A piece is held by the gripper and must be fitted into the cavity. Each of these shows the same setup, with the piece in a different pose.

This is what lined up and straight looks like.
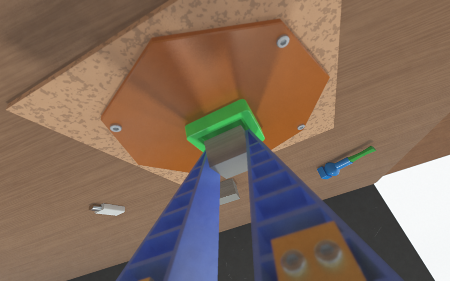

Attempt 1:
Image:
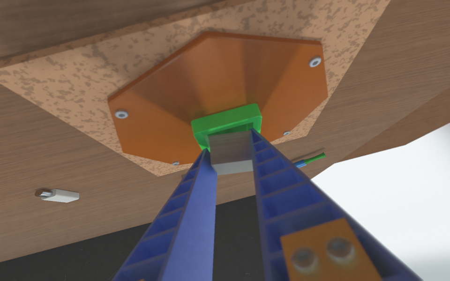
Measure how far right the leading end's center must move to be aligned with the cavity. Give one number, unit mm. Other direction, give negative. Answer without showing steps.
0

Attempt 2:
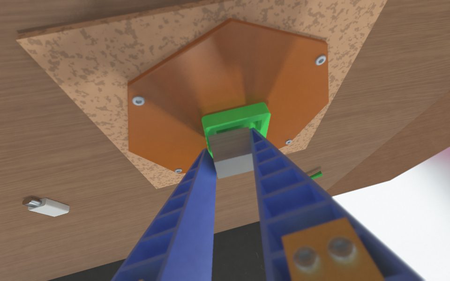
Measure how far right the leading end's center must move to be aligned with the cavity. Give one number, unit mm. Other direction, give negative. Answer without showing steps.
+7
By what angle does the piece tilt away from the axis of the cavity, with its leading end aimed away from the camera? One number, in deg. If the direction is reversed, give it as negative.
0

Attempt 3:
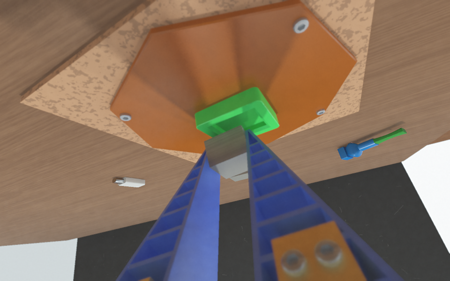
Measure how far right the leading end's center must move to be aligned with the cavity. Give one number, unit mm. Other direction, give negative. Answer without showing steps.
+10
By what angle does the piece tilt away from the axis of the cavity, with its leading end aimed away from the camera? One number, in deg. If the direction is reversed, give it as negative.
+7

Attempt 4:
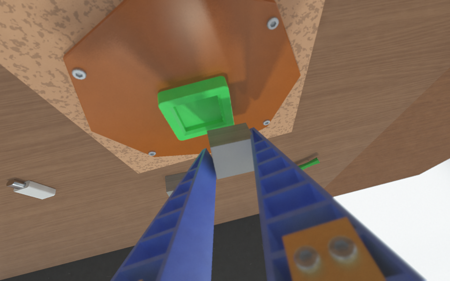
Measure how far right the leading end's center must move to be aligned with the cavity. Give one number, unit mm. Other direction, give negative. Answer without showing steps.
-15
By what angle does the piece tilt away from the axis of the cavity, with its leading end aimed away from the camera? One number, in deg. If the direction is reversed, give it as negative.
+23
